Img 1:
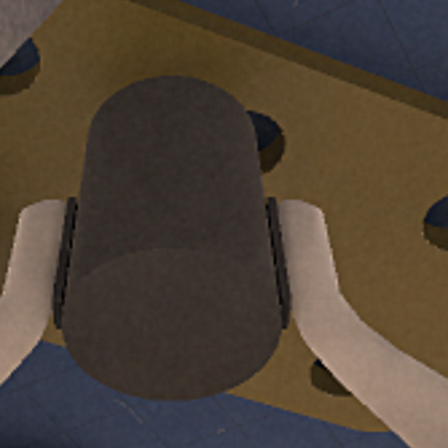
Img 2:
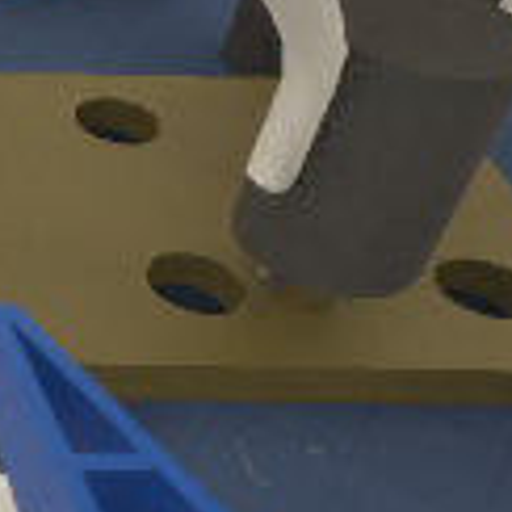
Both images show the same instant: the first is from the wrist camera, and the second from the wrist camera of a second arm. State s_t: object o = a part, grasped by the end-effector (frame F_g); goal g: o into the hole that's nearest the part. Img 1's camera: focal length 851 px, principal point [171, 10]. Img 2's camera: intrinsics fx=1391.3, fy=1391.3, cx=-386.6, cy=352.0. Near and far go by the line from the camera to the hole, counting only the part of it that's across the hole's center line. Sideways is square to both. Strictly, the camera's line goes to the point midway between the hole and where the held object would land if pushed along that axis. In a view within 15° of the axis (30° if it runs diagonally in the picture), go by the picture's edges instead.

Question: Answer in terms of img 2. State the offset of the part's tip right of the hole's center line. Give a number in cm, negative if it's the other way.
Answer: +1.6
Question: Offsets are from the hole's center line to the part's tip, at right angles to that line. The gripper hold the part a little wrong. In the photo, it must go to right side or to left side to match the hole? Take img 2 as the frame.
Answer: Left side
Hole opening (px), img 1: [242, 146]
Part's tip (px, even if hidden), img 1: [171, 113]
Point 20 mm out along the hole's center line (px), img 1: [251, 219]
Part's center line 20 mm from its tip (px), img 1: [171, 186]
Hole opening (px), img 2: [196, 282]
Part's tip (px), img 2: [303, 286]
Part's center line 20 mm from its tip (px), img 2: [349, 188]
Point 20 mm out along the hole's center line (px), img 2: [235, 185]
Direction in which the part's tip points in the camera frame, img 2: [-0.02, 0.74, 0.68]
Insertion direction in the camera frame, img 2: [-0.02, 0.74, 0.68]
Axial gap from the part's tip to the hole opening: 0.2 cm
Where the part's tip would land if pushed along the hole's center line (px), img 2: [298, 296]
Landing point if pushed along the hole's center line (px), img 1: [171, 105]
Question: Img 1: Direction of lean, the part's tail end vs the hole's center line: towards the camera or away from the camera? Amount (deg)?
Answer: 0°
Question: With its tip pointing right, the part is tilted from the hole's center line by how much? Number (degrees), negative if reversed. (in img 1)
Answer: 0
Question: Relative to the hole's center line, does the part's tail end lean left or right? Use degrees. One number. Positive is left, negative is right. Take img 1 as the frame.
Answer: 0
